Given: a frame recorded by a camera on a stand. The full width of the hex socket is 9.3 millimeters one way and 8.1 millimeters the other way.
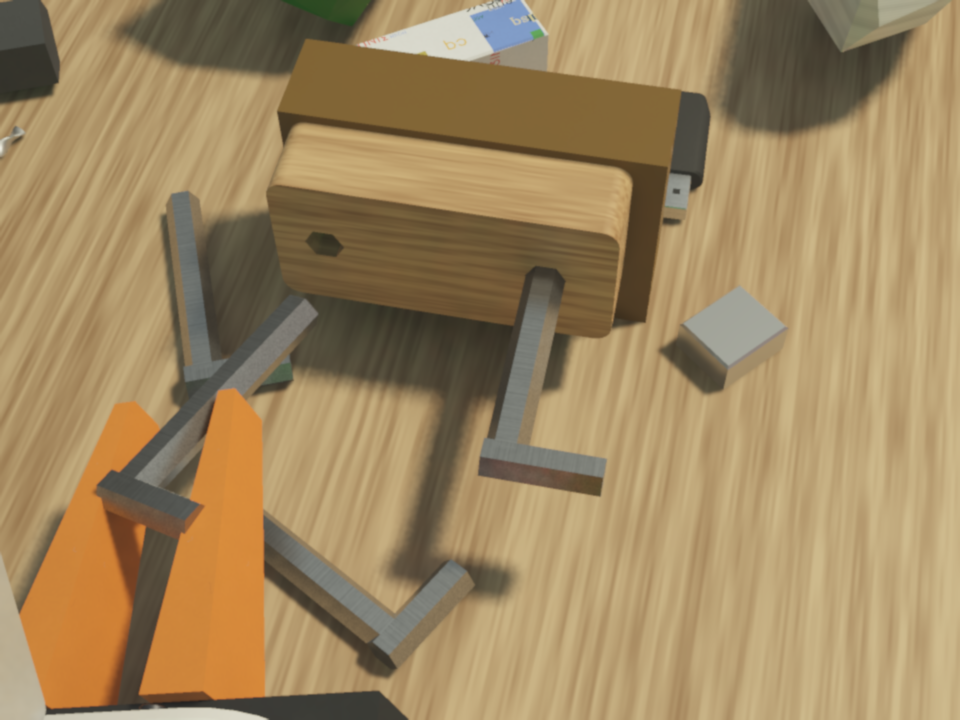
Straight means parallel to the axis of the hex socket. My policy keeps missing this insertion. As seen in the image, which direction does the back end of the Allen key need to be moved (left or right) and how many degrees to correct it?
Right, 21 degrees

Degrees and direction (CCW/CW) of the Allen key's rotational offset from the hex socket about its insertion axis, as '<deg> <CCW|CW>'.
17 CCW

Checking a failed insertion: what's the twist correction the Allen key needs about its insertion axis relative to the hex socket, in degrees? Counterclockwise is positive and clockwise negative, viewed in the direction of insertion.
-17°

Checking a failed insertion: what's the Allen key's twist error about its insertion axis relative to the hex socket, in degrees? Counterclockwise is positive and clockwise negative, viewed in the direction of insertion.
17°

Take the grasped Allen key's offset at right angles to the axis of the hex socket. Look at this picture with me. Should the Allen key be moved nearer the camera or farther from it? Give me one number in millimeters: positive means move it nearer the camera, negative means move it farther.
+1.5 mm

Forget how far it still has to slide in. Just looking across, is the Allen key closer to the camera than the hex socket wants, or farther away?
farther away

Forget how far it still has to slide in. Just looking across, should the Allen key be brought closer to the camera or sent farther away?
closer
